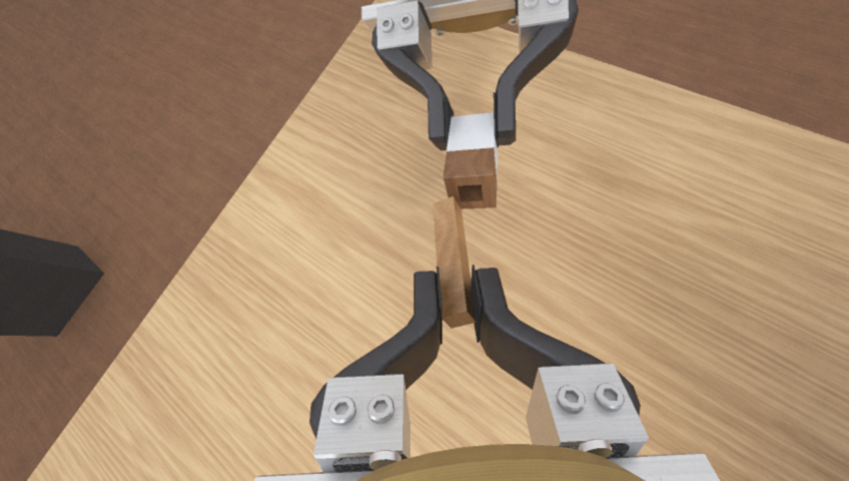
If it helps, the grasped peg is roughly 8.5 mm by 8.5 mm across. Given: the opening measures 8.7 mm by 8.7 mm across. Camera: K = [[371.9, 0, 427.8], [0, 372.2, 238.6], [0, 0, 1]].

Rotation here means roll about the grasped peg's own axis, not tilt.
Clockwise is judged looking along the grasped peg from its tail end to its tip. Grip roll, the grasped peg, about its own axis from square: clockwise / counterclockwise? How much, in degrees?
24 degrees counterclockwise
